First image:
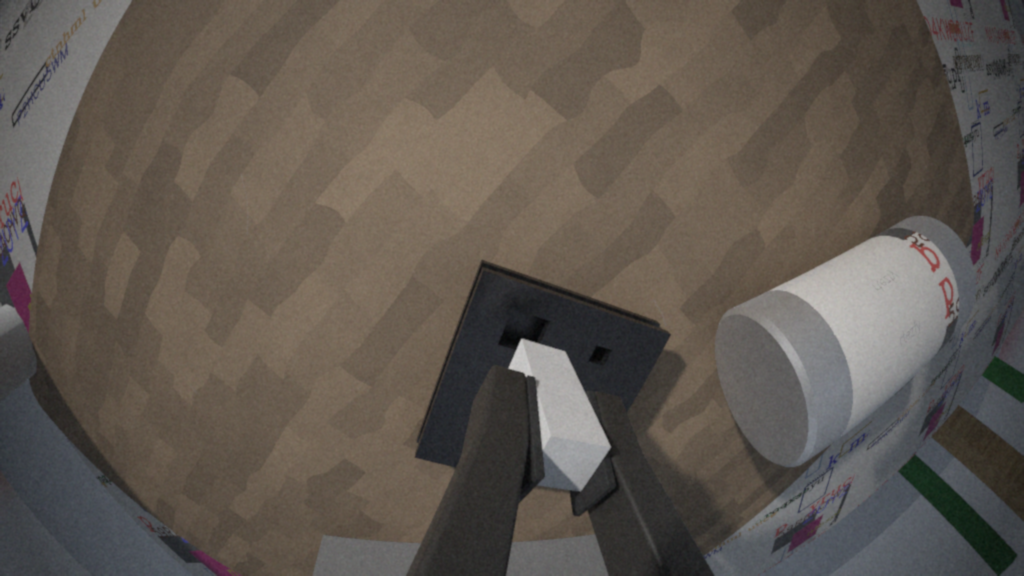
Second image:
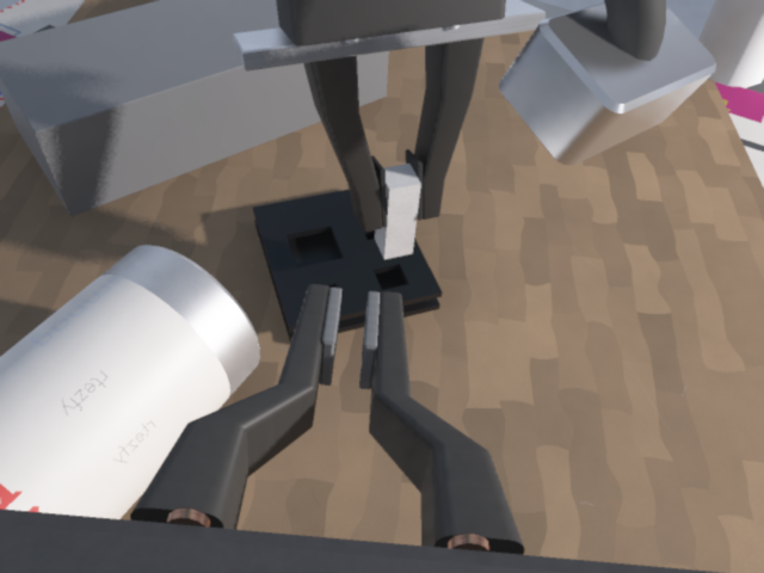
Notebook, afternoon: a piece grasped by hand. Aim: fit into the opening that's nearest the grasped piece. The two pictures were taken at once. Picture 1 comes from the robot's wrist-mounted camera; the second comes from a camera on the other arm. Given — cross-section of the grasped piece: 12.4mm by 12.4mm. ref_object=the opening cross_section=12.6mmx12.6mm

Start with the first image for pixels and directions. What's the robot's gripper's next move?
It's lined up and straight, so slide it straight in.
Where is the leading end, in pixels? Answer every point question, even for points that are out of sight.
(534, 365)
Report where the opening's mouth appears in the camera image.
(524, 333)
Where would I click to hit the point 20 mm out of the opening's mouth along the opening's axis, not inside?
(534, 366)
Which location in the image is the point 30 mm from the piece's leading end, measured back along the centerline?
(558, 439)
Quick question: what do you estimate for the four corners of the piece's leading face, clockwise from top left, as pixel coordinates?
(521, 338), (565, 351), (546, 389), (504, 378)
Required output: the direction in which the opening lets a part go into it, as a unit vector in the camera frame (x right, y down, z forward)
[-0.12, -0.33, 0.94]
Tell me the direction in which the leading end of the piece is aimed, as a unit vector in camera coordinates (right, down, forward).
[-0.11, -0.33, 0.94]
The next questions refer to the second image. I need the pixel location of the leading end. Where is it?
(393, 246)
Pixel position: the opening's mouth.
(390, 276)
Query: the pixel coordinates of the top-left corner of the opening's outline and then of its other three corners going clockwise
(372, 269), (399, 263), (409, 284), (382, 290)
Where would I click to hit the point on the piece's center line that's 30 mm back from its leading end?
(398, 191)
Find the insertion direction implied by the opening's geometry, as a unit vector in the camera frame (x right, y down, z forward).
[-0.05, 0.65, 0.76]
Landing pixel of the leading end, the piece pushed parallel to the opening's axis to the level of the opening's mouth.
(390, 276)
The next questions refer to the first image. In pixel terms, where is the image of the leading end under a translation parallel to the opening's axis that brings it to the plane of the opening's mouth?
(524, 333)
